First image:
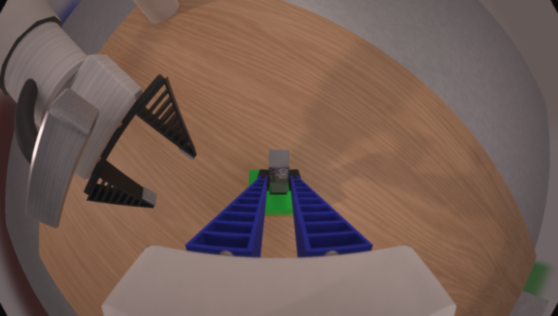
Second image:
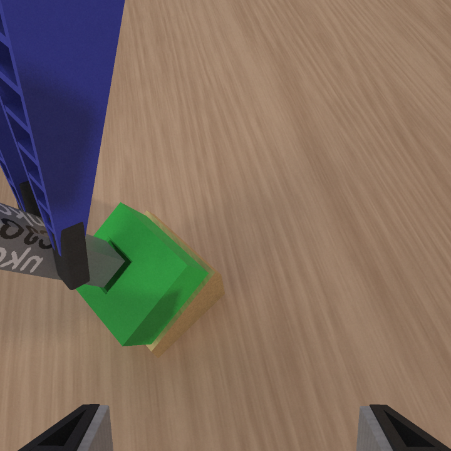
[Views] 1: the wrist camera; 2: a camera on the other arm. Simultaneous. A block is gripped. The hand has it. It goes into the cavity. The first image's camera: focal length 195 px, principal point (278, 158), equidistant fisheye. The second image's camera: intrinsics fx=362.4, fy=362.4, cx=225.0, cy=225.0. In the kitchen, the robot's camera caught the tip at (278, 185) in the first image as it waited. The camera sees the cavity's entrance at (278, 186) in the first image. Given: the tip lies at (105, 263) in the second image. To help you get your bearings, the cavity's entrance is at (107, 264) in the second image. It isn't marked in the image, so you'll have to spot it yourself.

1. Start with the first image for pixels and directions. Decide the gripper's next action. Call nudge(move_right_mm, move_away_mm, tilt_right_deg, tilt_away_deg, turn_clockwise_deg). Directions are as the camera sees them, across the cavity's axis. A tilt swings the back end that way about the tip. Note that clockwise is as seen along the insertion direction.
nudge(-0.4, 0.0, 0, 0, 0)
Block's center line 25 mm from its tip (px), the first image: (278, 177)
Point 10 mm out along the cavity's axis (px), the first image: (278, 182)
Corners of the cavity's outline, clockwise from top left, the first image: (270, 178), (286, 178), (286, 194), (270, 194)
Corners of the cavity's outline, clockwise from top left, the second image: (108, 239), (130, 261), (106, 291), (85, 267)
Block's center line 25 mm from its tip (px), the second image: (66, 253)
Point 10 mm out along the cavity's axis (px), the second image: (93, 261)
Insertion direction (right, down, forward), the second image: [0.34, 0.26, 0.90]
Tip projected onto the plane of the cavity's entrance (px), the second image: (106, 264)
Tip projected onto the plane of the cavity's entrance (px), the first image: (278, 186)
